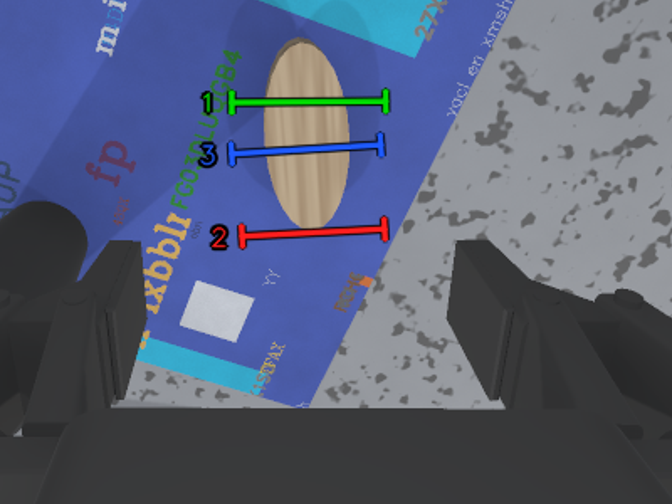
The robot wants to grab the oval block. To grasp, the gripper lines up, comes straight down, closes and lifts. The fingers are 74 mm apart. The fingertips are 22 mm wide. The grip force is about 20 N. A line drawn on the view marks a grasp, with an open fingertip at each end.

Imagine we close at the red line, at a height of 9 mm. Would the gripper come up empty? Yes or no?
Yes
